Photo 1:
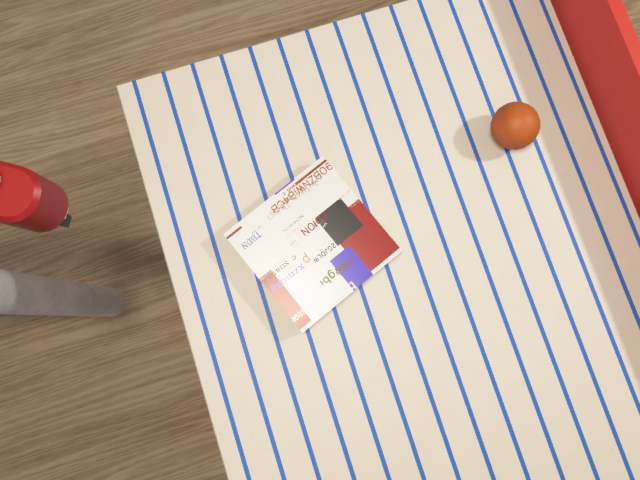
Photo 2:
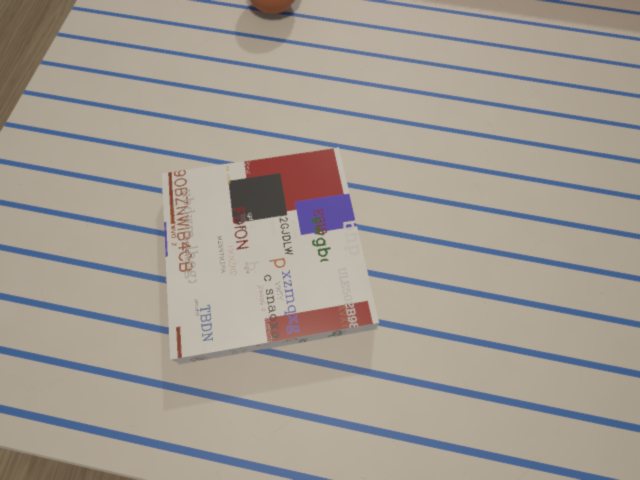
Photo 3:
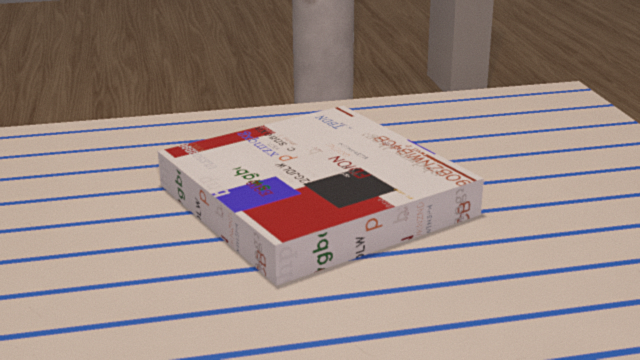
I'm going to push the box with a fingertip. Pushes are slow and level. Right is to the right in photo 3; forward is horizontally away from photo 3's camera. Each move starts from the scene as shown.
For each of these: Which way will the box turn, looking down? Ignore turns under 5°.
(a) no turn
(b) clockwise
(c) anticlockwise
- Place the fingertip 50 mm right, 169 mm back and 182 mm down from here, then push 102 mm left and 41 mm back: c
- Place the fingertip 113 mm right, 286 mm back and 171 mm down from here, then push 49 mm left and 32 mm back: b
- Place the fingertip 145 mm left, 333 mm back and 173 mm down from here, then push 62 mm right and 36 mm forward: b
